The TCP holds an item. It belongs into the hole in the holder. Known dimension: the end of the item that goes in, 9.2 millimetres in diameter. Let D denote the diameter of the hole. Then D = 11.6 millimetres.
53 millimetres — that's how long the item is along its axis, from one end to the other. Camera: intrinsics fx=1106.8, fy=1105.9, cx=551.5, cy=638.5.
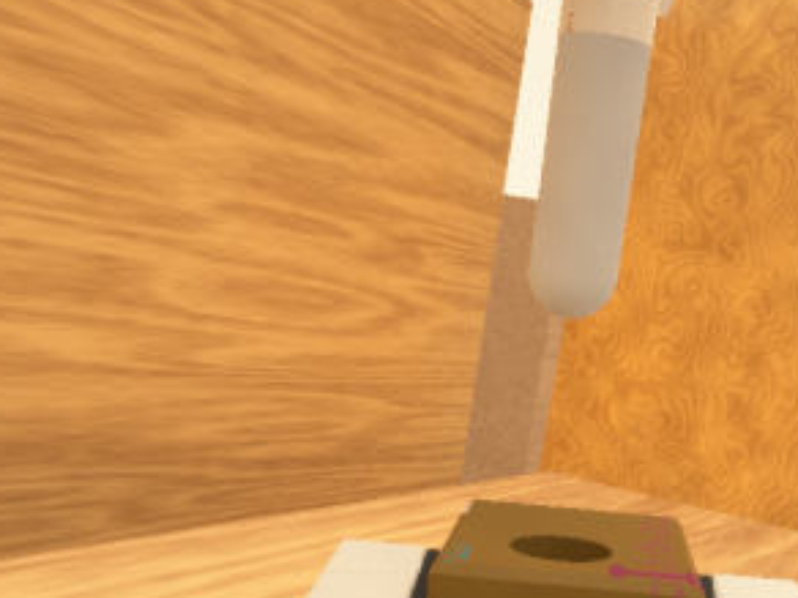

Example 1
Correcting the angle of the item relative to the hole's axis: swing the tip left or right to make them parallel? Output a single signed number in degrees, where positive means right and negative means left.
3

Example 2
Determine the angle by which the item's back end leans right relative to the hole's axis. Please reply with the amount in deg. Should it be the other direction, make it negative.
3

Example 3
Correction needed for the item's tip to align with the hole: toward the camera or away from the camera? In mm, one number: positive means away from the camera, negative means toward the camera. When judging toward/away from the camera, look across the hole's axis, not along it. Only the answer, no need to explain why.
-1.5
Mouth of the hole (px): (561,548)
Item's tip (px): (567,317)
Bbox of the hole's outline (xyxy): [509, 535, 612, 562]
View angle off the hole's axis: 76°
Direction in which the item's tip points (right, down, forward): [-0.13, 0.94, 0.31]
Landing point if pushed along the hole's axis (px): (547,543)
